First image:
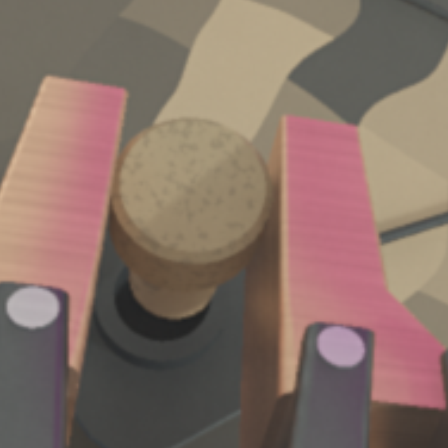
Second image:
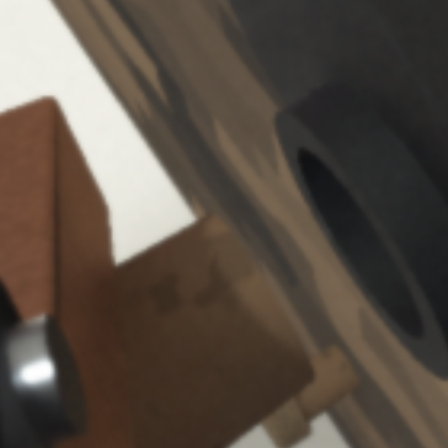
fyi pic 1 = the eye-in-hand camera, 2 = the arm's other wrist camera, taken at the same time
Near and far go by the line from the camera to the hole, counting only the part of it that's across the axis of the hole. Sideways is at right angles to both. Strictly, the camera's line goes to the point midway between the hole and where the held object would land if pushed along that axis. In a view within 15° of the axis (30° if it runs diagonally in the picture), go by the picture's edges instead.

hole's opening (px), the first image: (162, 294)
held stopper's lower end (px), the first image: (173, 276)
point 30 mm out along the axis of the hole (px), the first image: (186, 199)
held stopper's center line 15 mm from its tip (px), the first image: (183, 229)
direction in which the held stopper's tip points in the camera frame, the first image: [-0.19, 0.52, 0.83]
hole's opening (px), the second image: (358, 242)
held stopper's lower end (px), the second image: (261, 294)
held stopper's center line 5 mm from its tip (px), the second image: (195, 338)
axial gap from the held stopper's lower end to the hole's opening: 7.3 mm
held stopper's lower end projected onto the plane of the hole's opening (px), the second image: (355, 234)
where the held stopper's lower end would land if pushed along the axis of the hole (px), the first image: (168, 296)

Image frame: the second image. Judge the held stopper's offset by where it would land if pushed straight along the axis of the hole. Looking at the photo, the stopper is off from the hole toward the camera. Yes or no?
Yes

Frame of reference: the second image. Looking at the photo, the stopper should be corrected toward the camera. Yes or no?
No
